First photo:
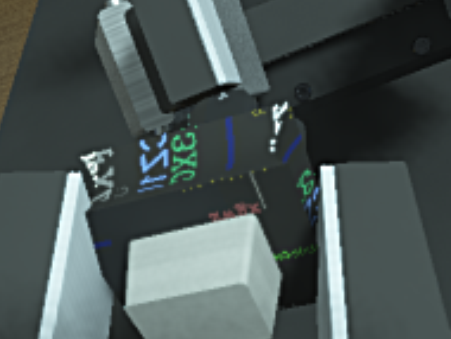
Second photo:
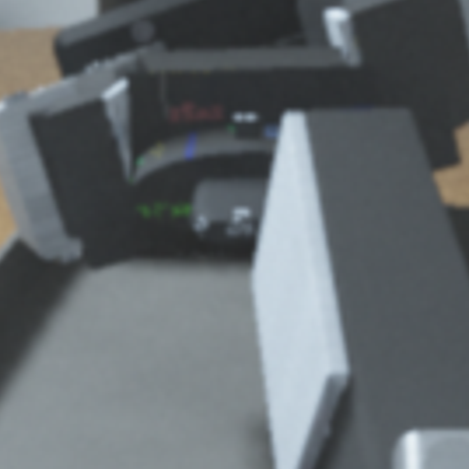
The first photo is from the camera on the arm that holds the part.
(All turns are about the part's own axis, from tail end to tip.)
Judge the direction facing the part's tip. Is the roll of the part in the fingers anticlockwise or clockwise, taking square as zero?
clockwise
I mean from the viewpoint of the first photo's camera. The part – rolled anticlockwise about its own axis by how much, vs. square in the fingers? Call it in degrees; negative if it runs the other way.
16
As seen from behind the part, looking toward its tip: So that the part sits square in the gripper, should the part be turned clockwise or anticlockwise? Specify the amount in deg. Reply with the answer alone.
clockwise, 16 degrees
